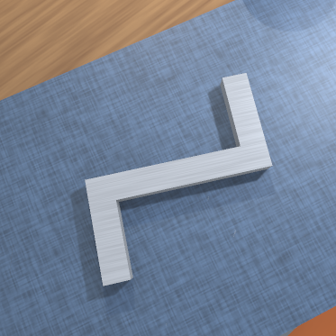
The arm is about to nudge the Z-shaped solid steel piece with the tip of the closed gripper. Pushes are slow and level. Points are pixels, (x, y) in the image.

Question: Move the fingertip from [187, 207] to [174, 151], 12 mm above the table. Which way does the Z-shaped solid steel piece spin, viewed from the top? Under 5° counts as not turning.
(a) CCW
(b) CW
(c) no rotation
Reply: c

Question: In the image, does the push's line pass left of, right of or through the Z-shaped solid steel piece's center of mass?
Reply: Through it

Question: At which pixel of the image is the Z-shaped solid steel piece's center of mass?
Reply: [179, 174]
